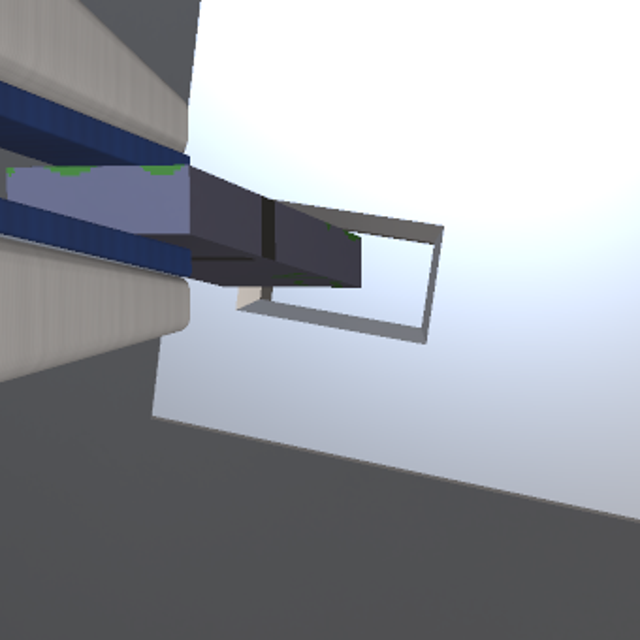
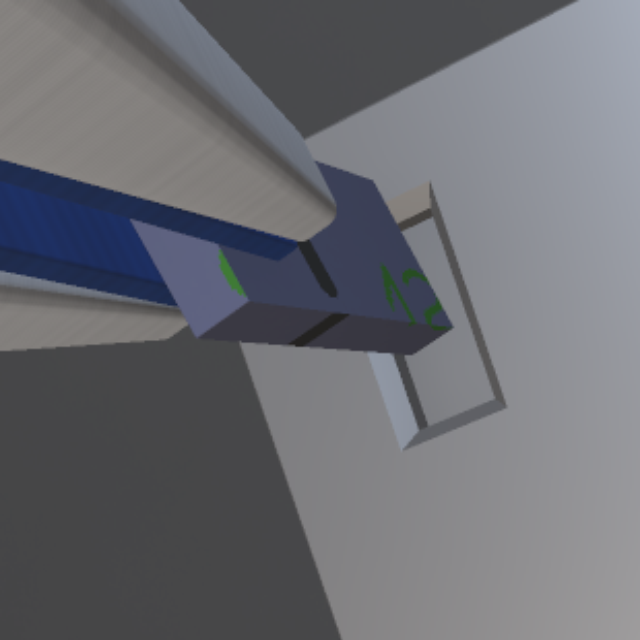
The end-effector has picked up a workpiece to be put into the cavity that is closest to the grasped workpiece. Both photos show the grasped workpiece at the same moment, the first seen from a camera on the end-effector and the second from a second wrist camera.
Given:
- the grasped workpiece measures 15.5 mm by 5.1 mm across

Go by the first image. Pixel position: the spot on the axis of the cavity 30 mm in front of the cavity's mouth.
[131, 206]
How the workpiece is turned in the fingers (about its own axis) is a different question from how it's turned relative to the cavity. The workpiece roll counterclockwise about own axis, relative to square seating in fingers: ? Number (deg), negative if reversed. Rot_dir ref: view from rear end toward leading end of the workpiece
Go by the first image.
0
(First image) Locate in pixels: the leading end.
[291, 262]
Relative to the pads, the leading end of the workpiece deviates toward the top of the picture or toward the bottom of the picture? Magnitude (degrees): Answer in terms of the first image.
0°
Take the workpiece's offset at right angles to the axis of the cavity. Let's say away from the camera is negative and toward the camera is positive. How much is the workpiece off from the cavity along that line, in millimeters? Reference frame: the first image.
-4.8 mm
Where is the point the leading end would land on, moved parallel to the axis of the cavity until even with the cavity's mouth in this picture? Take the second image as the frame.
[397, 269]
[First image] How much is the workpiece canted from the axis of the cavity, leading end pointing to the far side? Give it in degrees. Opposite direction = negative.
4
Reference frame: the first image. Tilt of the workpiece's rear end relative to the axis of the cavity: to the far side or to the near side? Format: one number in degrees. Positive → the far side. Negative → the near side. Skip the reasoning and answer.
-4
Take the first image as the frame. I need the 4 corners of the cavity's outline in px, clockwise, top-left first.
[261, 213], [427, 239], [414, 326], [250, 297]
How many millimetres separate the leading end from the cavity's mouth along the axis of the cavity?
0.7 mm
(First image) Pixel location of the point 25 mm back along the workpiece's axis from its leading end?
[138, 213]
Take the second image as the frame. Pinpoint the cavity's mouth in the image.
[415, 318]
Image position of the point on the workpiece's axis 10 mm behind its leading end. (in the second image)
[332, 255]
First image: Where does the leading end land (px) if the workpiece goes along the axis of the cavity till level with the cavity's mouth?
[295, 263]
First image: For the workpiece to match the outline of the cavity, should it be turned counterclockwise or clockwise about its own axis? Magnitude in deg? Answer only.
clockwise, 9°
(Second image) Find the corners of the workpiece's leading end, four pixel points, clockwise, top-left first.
[332, 209], [373, 180], [454, 327], [412, 355]
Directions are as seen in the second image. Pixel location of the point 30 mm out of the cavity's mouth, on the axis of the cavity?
[186, 258]
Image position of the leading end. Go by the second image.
[393, 268]
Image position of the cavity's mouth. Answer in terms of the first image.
[336, 269]
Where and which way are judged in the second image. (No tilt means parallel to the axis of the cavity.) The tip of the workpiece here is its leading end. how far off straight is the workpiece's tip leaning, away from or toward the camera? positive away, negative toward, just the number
+3°
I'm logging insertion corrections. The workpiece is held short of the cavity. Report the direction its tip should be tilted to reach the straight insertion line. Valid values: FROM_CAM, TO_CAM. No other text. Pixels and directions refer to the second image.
TO_CAM
